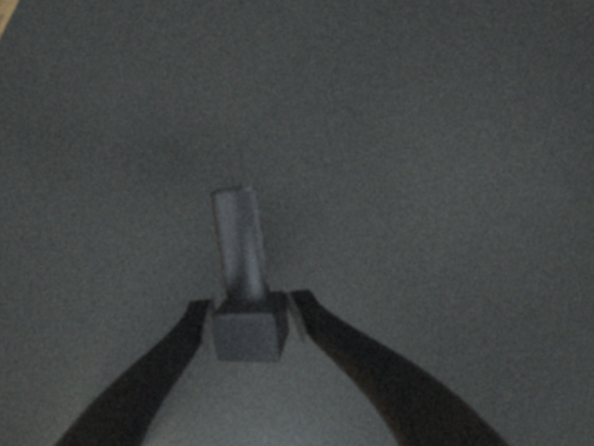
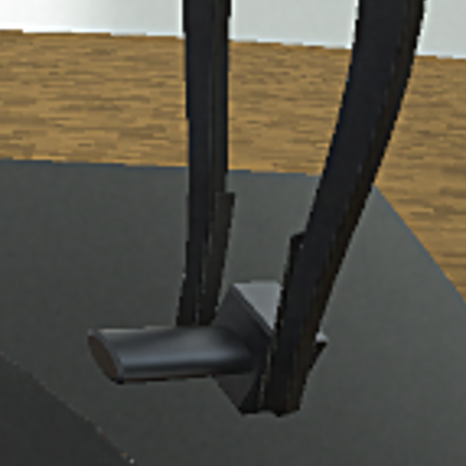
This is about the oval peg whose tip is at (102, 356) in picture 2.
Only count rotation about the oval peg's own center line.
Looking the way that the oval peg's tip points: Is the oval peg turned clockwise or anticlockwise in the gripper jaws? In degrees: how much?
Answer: Anticlockwise, 16°
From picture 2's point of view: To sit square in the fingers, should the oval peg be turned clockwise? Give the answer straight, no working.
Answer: No
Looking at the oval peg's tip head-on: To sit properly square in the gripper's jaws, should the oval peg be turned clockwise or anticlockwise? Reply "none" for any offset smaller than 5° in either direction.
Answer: Anticlockwise
